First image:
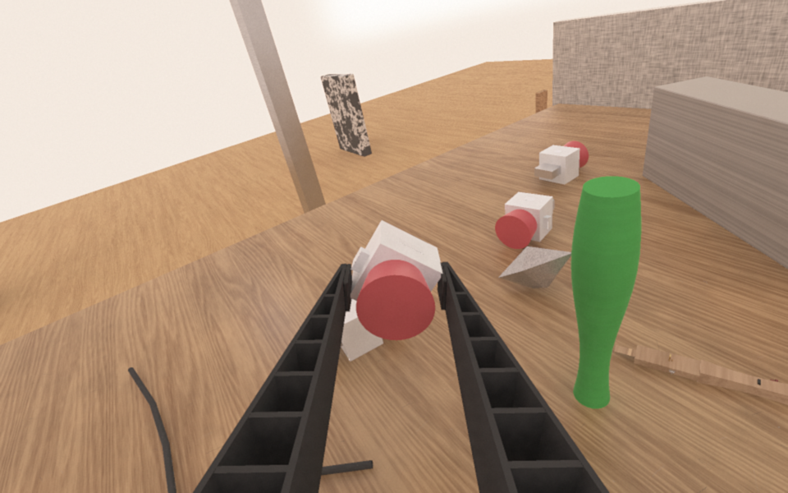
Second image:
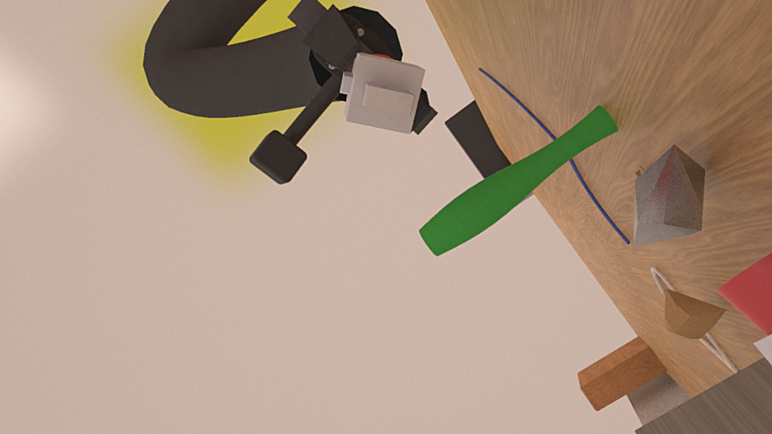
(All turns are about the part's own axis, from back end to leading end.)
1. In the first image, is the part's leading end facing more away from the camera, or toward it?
Away
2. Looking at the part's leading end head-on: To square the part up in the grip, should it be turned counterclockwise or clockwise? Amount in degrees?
Clockwise, 30°
